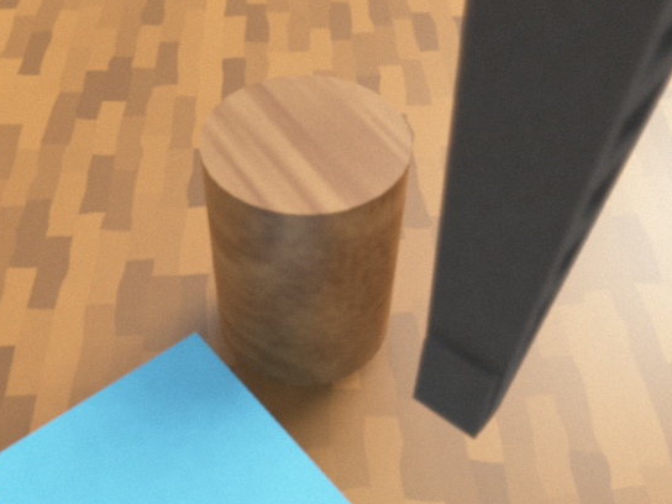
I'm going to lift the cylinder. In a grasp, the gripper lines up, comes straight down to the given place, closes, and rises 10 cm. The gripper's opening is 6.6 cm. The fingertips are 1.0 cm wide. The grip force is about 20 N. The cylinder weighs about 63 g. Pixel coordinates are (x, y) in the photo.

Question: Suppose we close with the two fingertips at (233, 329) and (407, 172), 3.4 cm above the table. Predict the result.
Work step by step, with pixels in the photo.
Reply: Way in: clear.
The fingers overlap it by 2.8 cm from their tips.
Width at the pads: 4.5 cm
Once gripped, the pads press on it about 5° from head-on.
Weight: about 63 g
Center of mass: (305, 236), 0.8 cm horizontally from the middle of where it's gripped
The pads can hold that.
Answer: It's held firmly, and lifts cleanly.
